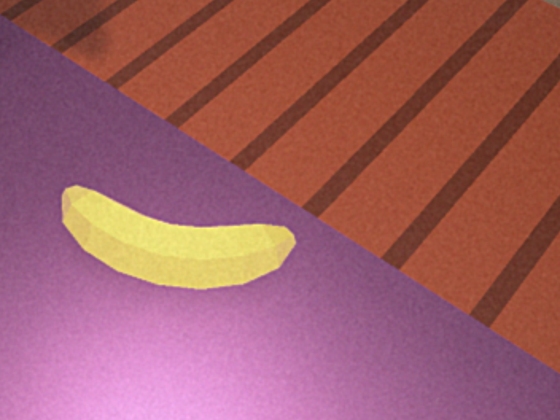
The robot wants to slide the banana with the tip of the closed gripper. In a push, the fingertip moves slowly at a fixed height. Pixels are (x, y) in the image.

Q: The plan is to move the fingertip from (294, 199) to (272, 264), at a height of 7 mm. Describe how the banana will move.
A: It slides, and turns clockwise by about 20° (seen from above).
